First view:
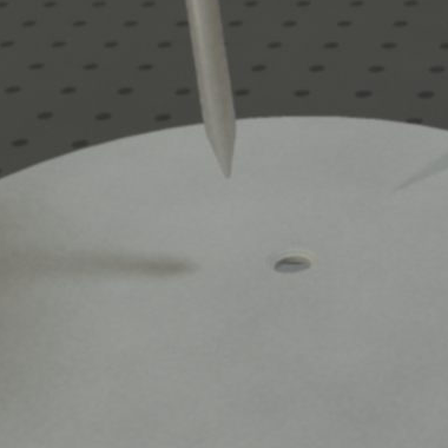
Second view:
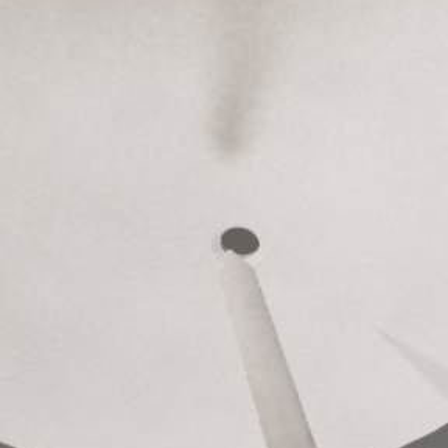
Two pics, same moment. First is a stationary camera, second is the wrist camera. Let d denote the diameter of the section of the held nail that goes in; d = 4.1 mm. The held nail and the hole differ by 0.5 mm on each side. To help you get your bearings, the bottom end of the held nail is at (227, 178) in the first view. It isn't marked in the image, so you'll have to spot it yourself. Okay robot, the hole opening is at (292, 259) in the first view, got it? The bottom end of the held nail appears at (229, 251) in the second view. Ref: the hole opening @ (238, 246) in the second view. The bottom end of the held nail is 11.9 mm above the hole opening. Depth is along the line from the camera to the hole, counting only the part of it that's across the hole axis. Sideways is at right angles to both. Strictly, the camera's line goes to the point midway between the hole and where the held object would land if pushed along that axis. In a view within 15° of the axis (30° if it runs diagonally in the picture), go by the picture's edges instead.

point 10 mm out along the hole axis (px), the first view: (284, 192)
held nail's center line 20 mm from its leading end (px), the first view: (205, 24)
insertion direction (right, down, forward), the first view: [0.09, 0.90, 0.43]
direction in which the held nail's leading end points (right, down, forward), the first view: [0.14, 0.98, 0.12]
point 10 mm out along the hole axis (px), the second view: (224, 291)
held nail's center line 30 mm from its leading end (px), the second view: (277, 404)
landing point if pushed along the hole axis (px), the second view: (245, 199)
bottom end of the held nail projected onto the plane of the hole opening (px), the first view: (238, 258)
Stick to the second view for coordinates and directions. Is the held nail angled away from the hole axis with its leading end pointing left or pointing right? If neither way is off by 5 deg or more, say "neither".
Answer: left
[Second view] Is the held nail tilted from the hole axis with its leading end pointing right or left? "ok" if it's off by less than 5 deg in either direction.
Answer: left
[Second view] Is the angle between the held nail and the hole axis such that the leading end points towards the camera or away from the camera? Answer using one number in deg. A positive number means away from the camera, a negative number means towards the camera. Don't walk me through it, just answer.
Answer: 9
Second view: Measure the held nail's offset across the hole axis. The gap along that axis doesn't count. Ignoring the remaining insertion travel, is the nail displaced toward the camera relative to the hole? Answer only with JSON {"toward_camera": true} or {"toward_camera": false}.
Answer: {"toward_camera": true}
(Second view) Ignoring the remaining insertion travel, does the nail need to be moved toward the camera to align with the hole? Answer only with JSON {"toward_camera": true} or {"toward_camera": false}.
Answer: {"toward_camera": false}
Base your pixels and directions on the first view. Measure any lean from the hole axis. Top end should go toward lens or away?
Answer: toward
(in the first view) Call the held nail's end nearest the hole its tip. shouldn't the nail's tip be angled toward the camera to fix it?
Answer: no
